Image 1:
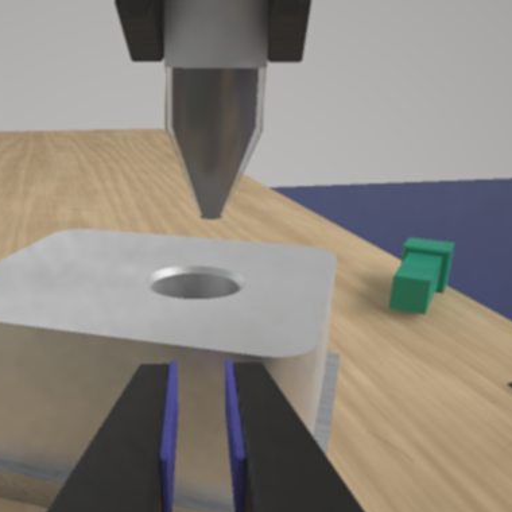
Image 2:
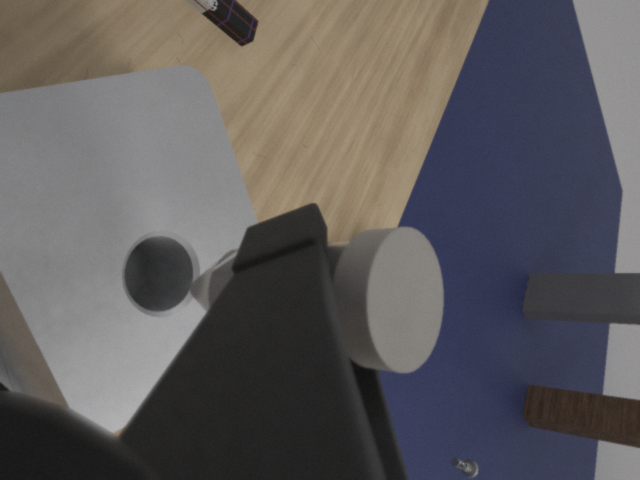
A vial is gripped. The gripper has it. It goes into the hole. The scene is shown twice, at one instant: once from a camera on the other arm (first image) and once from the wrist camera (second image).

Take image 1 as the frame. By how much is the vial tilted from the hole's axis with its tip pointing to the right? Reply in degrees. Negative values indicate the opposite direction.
0
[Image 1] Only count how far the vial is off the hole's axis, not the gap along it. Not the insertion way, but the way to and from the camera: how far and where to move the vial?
2.9 mm farther from the camera
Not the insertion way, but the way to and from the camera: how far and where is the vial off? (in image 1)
2.9 mm too close to the camera
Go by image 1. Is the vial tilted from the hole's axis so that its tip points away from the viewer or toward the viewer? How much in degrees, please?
1° away
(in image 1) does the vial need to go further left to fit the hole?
yes
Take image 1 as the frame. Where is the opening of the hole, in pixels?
(195, 281)
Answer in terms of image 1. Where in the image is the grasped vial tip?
(211, 216)
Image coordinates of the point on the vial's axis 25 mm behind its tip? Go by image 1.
(213, 125)
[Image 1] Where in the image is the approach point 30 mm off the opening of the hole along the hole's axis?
(196, 181)
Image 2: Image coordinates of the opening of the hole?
(163, 273)
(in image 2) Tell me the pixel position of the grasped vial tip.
(198, 289)
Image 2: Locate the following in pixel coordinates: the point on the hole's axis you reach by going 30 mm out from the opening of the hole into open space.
(214, 273)
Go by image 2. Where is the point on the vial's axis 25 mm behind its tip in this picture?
(247, 291)
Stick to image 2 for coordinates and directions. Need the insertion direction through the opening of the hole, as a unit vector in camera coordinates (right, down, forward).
[-0.75, 0.05, 0.66]
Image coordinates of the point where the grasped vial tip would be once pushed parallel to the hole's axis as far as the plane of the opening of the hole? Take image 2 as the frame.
(164, 288)
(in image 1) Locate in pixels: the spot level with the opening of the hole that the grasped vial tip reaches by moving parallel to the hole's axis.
(209, 284)
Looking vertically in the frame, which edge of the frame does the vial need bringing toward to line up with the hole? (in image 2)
The top edge
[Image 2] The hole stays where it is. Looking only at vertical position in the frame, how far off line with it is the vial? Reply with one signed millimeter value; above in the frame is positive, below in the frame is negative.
-5.2 mm
